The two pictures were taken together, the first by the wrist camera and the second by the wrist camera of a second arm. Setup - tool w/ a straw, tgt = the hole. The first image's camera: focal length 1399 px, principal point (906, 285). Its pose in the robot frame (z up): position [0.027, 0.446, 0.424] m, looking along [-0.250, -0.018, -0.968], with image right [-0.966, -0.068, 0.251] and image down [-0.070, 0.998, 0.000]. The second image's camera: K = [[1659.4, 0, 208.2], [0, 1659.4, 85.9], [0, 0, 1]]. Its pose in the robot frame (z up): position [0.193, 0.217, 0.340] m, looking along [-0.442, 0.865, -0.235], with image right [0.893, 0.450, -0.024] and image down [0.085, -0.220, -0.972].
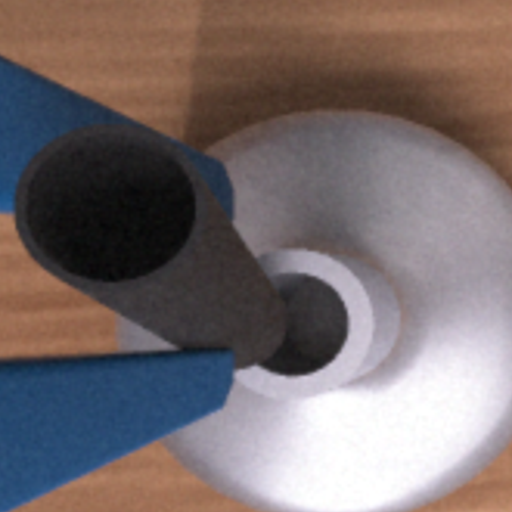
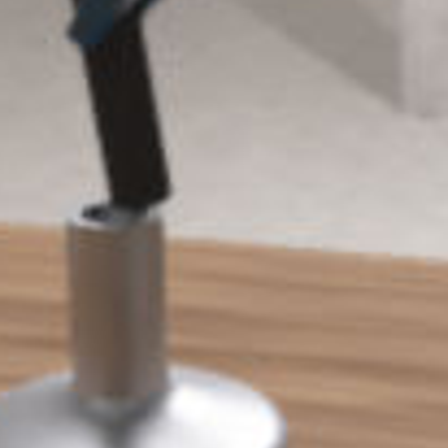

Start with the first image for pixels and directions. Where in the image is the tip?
(234, 321)
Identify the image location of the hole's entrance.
(293, 324)
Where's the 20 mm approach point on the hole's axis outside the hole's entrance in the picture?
(258, 329)
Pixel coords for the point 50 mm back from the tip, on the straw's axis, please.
(163, 255)
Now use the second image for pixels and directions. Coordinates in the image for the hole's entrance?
(114, 212)
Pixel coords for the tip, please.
(141, 197)
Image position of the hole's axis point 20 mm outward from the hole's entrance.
(109, 99)
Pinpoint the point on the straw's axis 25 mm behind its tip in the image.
(115, 59)
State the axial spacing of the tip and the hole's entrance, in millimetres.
3.3 mm
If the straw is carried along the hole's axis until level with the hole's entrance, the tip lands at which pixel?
(142, 216)
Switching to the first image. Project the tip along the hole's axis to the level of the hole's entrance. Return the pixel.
(240, 320)
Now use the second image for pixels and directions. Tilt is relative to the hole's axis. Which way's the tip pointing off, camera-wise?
Away from the camera.
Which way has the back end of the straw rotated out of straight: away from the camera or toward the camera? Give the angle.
Toward the camera, 4°
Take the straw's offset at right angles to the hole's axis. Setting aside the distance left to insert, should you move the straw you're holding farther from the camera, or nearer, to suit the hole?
Farther
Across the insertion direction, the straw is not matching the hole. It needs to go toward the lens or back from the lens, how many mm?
Back from the lens, 2.8 mm.
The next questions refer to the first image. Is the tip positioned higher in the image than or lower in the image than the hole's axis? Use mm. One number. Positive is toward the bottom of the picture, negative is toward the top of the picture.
-0.5
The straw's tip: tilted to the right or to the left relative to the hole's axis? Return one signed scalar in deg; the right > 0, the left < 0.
-5
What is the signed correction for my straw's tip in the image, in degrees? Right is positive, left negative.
5°
